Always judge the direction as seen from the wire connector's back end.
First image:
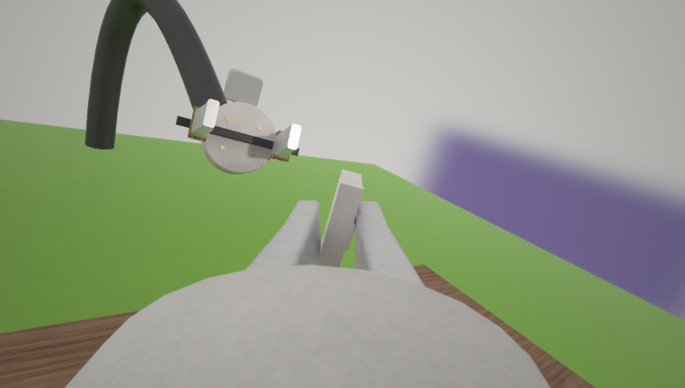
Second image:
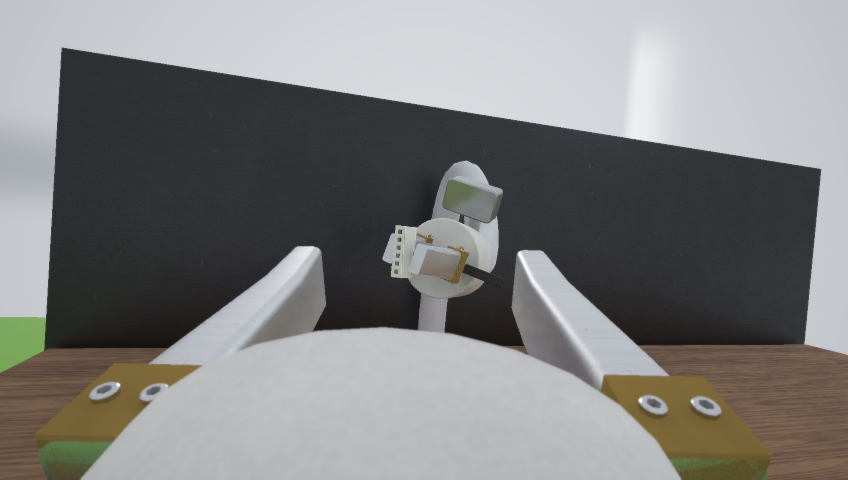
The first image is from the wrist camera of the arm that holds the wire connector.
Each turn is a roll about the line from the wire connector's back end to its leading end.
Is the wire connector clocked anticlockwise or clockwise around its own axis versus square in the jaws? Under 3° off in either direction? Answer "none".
clockwise
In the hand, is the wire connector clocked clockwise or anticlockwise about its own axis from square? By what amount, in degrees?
clockwise, 15°
